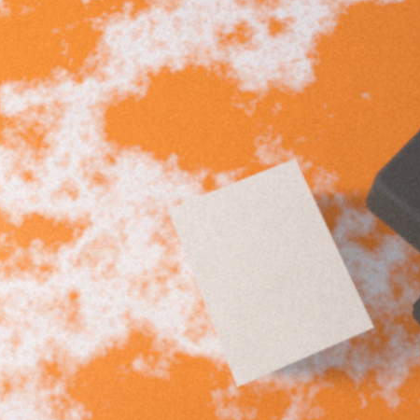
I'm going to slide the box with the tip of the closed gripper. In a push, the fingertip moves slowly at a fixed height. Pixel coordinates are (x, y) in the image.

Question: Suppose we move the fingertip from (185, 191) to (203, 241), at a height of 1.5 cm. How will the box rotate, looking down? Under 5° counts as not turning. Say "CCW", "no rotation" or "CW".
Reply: CCW
